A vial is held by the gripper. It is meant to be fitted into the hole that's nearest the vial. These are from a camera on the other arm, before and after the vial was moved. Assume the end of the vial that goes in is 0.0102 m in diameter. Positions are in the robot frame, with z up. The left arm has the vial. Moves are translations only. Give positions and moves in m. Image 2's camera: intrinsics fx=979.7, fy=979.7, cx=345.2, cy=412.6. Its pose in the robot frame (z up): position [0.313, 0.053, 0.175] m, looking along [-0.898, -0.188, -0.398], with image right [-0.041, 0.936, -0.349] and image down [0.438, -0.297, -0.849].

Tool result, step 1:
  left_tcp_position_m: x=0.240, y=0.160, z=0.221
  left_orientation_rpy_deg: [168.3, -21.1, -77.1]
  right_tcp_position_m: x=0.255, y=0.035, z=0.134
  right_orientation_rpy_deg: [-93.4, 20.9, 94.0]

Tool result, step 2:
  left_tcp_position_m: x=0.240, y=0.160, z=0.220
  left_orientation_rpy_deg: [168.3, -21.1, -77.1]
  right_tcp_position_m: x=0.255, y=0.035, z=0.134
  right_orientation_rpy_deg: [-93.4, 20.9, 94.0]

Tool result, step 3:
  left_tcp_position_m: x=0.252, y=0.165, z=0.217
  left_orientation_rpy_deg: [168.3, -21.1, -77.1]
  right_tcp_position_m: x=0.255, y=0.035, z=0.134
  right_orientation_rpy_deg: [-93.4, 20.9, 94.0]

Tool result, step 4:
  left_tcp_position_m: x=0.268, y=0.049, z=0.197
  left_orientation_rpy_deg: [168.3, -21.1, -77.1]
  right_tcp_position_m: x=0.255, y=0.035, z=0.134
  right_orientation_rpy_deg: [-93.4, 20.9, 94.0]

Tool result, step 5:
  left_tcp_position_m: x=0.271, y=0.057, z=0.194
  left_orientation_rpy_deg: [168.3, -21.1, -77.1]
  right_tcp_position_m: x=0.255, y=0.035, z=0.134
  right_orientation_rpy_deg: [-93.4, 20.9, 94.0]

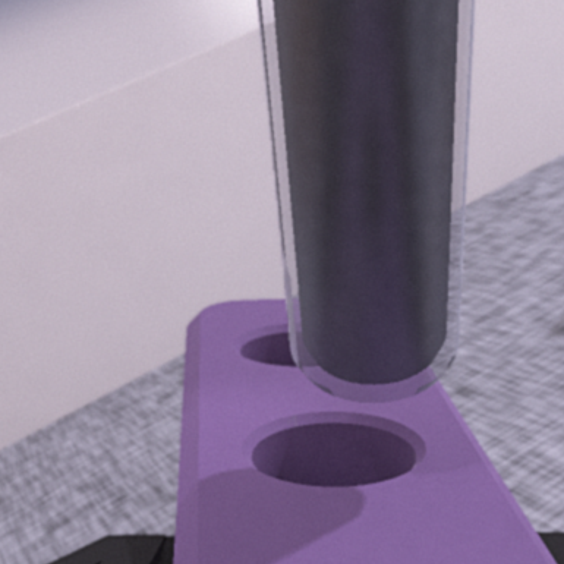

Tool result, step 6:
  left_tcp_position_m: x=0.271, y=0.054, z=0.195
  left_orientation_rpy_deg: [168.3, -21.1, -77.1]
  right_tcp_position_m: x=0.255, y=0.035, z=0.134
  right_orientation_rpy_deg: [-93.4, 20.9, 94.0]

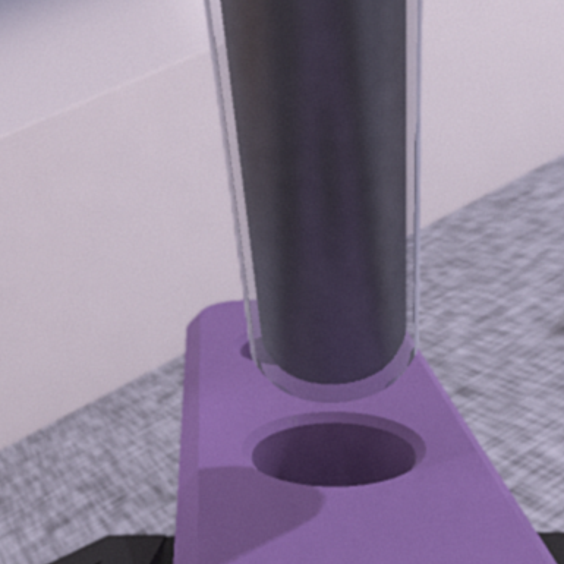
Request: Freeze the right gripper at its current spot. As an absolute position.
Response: x=0.255, y=0.035, z=0.134
